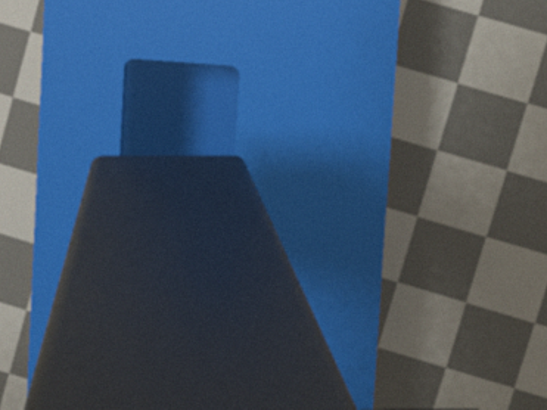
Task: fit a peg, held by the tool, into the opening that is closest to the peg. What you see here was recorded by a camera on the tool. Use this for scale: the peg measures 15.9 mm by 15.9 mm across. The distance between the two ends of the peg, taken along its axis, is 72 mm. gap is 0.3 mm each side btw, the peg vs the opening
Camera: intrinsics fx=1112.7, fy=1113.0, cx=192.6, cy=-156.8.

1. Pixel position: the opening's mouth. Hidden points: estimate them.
(179, 118)

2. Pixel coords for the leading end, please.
(167, 232)

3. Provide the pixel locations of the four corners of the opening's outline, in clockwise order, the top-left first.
(124, 58), (240, 66), (233, 179), (118, 171)

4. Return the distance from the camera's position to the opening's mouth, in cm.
16.3 cm

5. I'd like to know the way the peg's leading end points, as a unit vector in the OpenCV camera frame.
[-0.04, 0.10, 0.99]

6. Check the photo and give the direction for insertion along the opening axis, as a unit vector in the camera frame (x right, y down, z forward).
[0.07, -0.07, 1.00]

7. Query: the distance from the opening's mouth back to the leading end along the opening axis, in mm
43.7 mm

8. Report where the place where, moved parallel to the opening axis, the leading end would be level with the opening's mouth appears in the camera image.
(195, 105)

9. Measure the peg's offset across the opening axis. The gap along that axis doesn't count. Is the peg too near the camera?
Yes

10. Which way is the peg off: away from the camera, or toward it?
toward

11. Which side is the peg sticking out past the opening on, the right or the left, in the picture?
right

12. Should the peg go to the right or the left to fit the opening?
It should go to the left.

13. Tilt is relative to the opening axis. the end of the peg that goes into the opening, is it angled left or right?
left

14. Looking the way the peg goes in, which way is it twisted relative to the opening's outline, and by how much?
Counterclockwise, 3.0°

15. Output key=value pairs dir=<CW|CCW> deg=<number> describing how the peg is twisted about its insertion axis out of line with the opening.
dir=CCW deg=3.0

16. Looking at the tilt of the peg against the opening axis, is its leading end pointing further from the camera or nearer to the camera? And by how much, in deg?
further, 10.5 degrees

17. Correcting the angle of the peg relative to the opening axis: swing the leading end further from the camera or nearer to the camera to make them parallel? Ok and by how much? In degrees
nearer, 10.5 degrees
